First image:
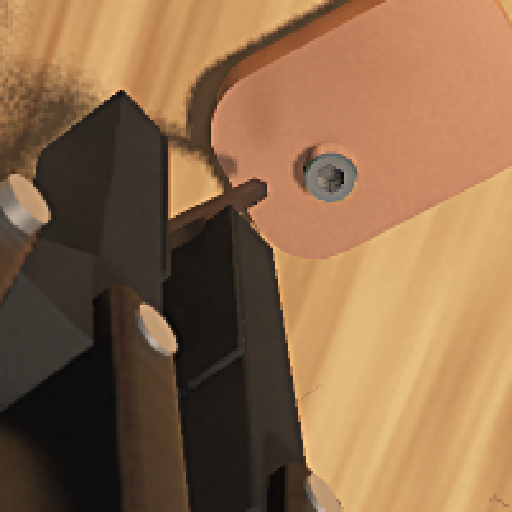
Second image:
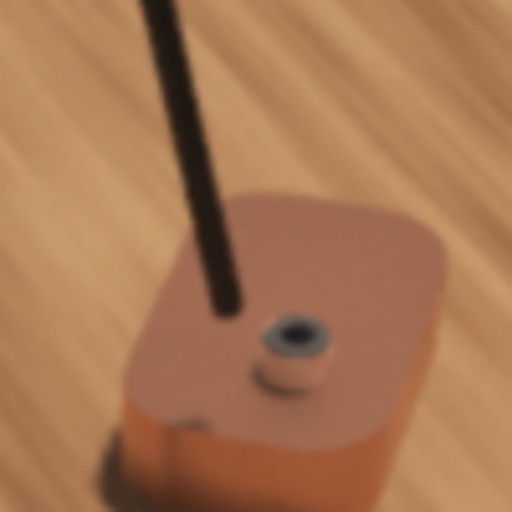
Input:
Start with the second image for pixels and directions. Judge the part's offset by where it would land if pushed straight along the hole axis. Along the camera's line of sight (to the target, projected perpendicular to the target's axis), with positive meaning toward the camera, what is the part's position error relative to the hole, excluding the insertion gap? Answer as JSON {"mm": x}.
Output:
{"mm": 6.3}
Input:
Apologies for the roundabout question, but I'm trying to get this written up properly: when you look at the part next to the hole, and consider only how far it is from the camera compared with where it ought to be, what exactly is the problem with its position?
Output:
It's too close to the camera
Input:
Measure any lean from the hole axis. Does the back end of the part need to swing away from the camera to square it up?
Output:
No
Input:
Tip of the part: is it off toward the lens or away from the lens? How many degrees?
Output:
Toward the lens, 4°
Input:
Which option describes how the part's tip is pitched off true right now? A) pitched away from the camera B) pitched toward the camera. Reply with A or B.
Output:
B
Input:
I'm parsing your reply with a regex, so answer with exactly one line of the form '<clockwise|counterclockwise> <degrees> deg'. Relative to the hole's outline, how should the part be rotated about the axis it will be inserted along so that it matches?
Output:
clockwise 9 deg
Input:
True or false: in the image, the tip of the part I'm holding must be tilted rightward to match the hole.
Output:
False
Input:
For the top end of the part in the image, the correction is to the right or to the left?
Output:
right
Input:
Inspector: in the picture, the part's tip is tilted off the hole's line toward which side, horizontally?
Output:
Right
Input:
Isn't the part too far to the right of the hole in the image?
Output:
No
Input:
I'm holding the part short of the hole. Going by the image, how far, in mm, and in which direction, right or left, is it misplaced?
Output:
6.4 mm, left
